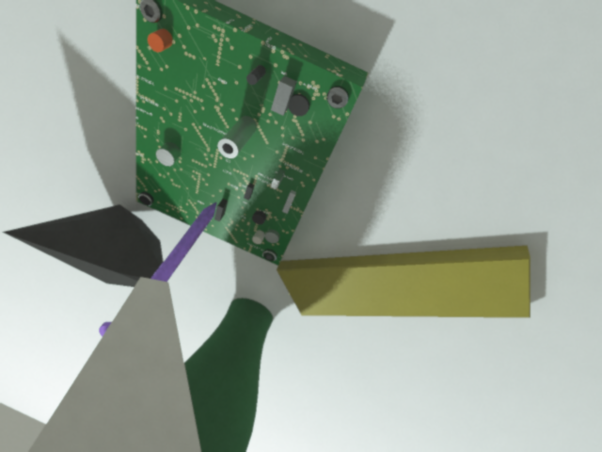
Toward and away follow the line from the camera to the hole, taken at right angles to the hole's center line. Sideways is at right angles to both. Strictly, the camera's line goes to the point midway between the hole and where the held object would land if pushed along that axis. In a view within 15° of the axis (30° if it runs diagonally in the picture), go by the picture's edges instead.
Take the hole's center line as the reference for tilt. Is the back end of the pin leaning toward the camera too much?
Yes

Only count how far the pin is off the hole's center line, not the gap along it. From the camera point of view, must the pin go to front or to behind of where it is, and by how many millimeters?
To front, 1.8 mm

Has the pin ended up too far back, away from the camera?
Yes

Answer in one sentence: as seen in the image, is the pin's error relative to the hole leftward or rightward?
Its error is rightward.

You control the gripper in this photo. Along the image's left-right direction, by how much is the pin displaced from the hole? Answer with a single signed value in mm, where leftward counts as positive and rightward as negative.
-6.9 mm

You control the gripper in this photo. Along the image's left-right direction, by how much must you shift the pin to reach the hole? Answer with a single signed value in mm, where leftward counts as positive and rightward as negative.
+6.9 mm
